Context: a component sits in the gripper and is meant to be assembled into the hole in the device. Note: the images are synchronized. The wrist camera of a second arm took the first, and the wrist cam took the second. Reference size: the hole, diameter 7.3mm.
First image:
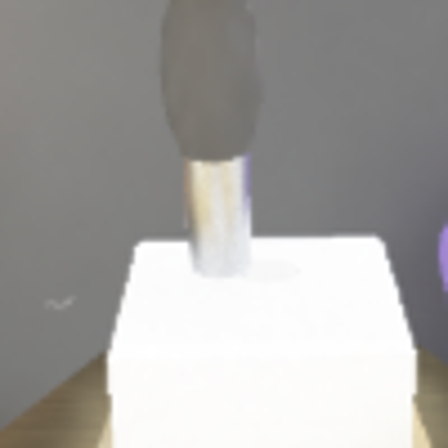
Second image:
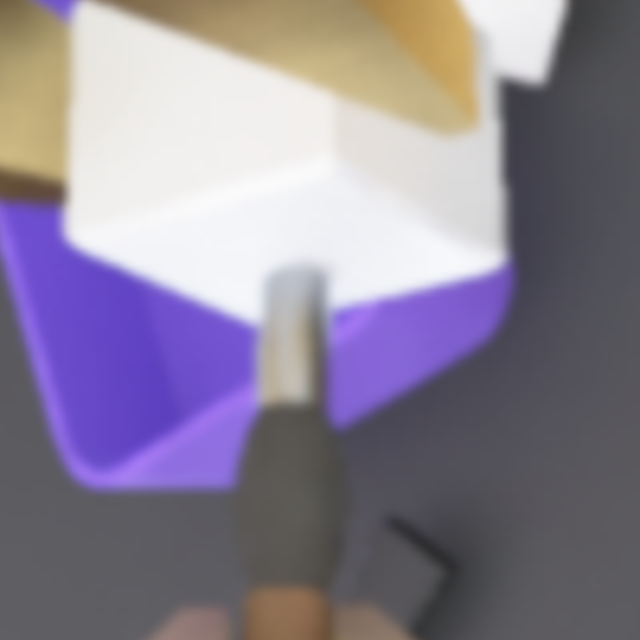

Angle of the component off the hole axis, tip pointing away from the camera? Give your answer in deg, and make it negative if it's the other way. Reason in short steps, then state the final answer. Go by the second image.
If it were straight, the component would be seen about 69° from end-on
It's seen about 65° from end-on
Its back end leans 69 - 65 = 4° nearer to the camera, so its tip points further from the camera
Answer: 4
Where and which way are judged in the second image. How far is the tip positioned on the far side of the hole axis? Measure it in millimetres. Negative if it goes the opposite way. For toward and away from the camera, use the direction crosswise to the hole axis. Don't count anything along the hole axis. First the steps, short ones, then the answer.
The second image: tip at (296, 279), hole at (307, 272)
The first image: tip at (220, 264), hole at (268, 271)
Let g be the gap along the axis, d the offset away from the second image's camera, and s the offset to the right in the second image
s ≈ -1.1 mm
In the second image it looks 0.7 mm out along the axis: 0.93 g + 0.36 d = 0.7
In the first image it looks -5.2 mm across the axis (right is positive): 0.57 d - 0.82 s = -5.2
Solving: g = 4.9 mm, d = -10.7 mm
Answer: -10.7
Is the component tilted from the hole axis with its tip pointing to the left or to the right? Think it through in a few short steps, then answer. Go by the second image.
Tip at (296, 279)
30 mm back along its center line: (287, 592)
If it were straight, that would be at (300, 597)
The difference has a component of 12.6 px to the left
At about 11.39 px/mm, that's 12.6 / 11.39 = 1.1 mm
Its back end leans asin(1.1 / 30) = 2° that way, so its tip points to the right
Answer: right
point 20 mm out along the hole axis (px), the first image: (266, 106)
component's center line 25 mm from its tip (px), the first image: (209, 41)
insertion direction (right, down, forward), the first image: [0.02, 0.95, 0.31]
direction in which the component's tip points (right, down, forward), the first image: [0.03, 0.92, 0.39]
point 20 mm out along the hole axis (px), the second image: (310, 464)
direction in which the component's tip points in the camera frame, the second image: [0.02, -0.93, 0.36]
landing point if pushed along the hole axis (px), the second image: (295, 232)
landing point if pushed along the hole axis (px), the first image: (222, 305)
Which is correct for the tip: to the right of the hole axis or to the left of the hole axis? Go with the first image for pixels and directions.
left
